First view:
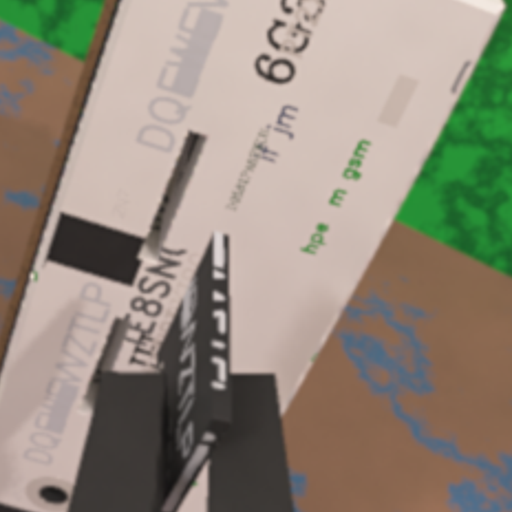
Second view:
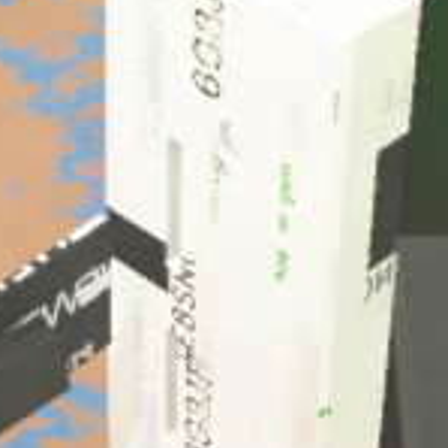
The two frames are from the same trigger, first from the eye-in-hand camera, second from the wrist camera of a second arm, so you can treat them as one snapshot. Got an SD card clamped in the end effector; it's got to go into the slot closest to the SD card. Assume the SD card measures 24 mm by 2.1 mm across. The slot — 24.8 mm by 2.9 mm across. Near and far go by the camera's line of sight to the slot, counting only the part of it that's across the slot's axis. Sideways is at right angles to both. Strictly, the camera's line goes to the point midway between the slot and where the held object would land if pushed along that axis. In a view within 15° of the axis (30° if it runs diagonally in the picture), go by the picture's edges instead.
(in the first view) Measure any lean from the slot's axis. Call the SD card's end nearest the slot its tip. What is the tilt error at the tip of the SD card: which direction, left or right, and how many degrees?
Left, 3°
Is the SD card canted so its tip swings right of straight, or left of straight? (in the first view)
Left
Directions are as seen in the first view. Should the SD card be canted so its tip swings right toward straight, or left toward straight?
Right
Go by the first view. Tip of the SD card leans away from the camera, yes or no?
No
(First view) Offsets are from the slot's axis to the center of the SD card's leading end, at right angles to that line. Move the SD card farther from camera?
No
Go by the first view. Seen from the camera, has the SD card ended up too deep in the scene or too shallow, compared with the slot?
Too deep
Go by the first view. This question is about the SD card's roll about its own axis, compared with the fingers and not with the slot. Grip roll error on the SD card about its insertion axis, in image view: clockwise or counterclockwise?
clockwise
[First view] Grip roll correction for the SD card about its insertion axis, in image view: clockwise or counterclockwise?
counterclockwise
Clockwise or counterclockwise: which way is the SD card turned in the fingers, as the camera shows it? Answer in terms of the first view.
clockwise
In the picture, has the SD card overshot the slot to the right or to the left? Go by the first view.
It has overshot to the right.
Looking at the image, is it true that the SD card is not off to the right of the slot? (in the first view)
No
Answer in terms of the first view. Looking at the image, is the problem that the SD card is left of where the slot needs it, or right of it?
It's right of it.
